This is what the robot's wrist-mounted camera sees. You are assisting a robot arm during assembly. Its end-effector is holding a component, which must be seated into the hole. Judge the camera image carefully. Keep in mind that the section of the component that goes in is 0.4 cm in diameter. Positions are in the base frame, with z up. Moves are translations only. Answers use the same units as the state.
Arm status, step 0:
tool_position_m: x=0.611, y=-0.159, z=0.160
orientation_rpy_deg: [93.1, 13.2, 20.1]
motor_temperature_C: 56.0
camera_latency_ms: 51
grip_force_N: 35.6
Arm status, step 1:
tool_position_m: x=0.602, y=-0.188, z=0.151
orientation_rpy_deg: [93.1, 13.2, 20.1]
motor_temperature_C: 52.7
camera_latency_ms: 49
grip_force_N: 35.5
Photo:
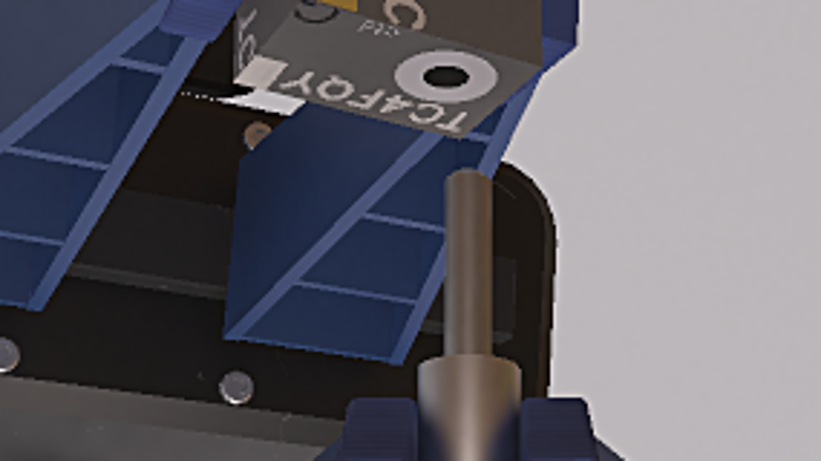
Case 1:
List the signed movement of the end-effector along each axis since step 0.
x=-0.009, y=-0.029, z=-0.009
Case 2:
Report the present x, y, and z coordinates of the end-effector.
x=0.602, y=-0.188, z=0.151
